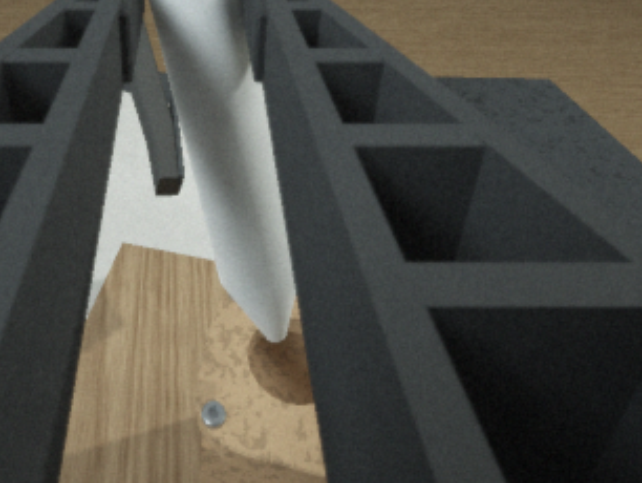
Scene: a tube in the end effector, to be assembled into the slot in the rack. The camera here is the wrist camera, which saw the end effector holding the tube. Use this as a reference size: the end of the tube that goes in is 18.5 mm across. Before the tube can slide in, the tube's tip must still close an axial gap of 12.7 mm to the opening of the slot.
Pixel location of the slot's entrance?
(292, 357)
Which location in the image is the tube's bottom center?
(276, 334)
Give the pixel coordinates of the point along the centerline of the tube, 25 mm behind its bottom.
(251, 233)
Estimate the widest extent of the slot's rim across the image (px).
97
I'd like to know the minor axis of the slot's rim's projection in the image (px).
81
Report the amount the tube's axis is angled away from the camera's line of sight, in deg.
50
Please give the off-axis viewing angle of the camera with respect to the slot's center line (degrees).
37
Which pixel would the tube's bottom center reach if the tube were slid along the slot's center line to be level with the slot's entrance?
(273, 373)
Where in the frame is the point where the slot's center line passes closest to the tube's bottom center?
(296, 319)
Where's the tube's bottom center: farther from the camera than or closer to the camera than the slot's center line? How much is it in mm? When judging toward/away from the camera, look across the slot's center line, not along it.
5 mm closer
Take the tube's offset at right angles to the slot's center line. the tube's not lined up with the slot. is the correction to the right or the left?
to the right
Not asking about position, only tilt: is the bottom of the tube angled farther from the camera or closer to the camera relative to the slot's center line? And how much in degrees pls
9 deg closer
